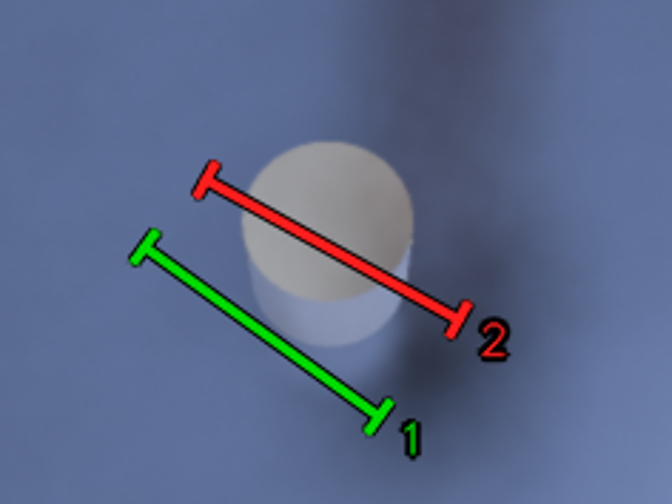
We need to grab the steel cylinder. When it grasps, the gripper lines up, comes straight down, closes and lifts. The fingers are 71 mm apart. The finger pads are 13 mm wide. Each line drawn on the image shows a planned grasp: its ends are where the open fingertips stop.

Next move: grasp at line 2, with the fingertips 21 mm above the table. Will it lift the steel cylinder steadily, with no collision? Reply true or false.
true
